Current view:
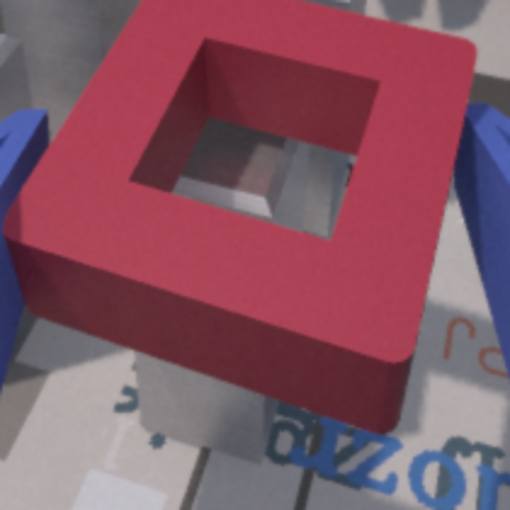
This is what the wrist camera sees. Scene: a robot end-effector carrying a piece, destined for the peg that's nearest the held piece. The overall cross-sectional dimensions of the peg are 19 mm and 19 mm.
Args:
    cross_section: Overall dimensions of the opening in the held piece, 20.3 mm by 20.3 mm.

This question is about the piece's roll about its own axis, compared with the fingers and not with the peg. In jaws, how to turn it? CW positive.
-19.6°
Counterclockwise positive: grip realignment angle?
+19.6°
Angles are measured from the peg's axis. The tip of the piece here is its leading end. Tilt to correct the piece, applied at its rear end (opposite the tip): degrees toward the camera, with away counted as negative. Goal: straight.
-5.4°
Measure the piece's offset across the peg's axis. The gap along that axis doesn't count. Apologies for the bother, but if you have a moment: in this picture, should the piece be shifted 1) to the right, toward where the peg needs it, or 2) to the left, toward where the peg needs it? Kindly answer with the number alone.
2
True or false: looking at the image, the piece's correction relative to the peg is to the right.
False
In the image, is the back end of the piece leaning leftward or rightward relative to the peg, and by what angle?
Leftward, 1.5°
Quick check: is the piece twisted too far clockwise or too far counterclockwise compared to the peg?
clockwise
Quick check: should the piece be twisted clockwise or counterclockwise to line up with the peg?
counterclockwise
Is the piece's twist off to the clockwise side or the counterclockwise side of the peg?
clockwise
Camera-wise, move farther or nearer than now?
Farther
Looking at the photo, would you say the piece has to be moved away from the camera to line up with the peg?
Yes
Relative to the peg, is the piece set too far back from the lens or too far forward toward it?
Too far forward toward the lens, 13.3 mm.
